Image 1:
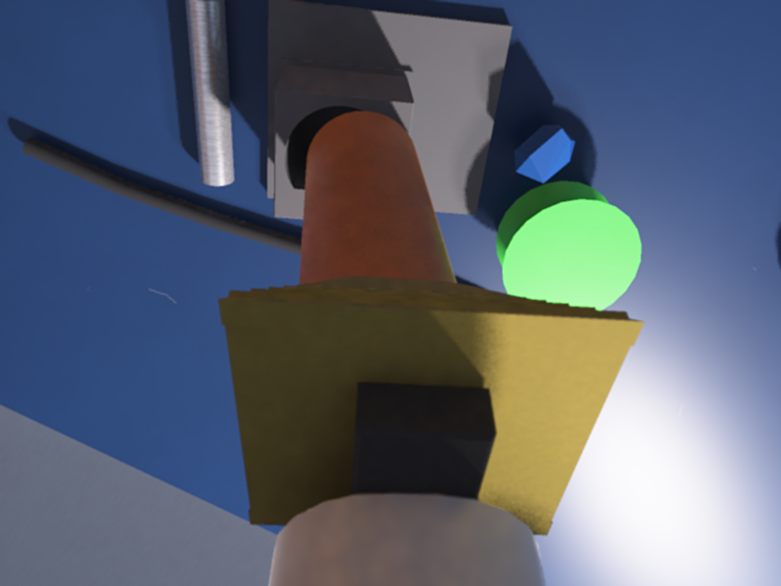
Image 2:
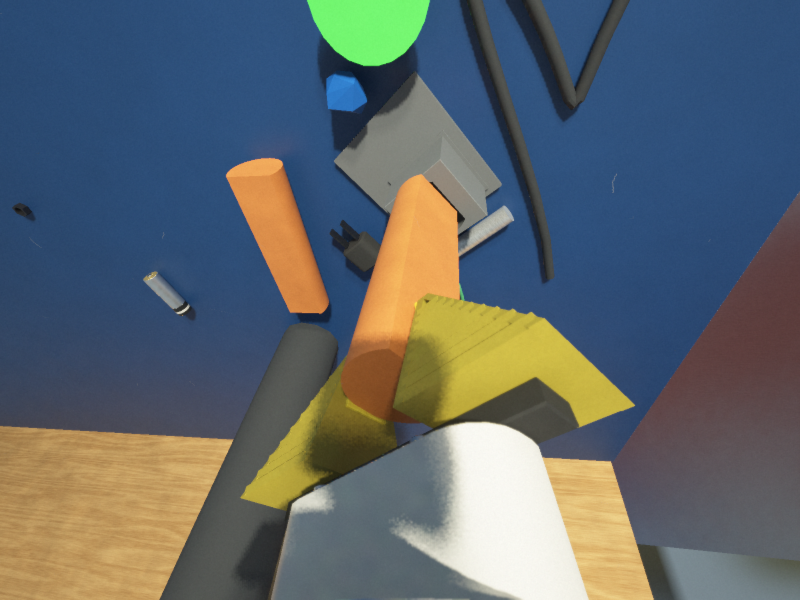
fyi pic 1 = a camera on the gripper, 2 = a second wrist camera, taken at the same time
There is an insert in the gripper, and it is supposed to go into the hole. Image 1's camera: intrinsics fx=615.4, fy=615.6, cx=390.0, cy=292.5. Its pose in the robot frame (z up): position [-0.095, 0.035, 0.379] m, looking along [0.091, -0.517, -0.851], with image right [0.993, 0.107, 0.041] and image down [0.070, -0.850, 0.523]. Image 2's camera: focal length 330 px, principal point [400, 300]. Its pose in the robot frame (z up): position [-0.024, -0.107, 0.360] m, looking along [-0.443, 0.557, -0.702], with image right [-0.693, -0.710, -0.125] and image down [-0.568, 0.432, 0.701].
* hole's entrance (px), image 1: [340, 162]
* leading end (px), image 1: [362, 165]
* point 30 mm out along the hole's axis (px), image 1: [338, 198]
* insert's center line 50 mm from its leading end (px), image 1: [371, 243]
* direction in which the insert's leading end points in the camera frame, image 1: [-0.08, -0.58, 0.81]
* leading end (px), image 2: [426, 205]
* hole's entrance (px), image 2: [435, 211]
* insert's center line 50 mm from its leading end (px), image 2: [420, 251]
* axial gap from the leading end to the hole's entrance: 2.4 mm
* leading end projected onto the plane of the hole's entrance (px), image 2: [426, 203]
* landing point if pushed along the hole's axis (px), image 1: [362, 163]
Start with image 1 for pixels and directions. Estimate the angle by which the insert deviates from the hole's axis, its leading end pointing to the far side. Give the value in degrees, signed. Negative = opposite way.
-3.6
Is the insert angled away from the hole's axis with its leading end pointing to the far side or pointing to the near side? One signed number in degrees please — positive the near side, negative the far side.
3.6
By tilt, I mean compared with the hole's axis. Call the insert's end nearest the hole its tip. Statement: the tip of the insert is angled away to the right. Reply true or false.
false
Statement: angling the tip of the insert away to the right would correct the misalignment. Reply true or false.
true
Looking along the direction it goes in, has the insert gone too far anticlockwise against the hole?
Yes
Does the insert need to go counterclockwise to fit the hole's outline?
No
